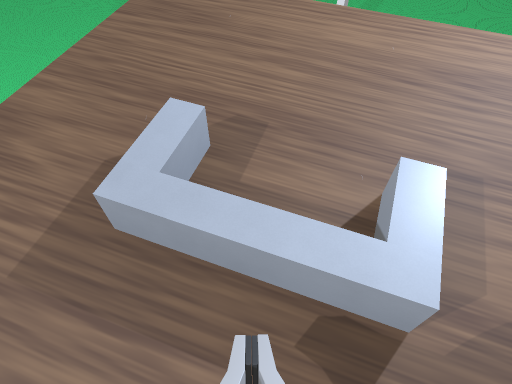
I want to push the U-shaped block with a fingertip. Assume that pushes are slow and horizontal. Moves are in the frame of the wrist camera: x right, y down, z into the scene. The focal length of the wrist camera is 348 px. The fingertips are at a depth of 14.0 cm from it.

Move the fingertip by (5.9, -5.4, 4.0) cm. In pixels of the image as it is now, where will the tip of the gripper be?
(365, 210)

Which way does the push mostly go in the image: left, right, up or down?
up

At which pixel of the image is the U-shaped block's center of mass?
(266, 216)

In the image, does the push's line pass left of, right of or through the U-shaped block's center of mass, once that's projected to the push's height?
Right of it

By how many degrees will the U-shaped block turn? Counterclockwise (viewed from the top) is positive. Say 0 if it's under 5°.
24

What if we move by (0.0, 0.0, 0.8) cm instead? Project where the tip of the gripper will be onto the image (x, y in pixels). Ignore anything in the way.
(251, 341)

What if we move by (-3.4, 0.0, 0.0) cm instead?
(167, 349)
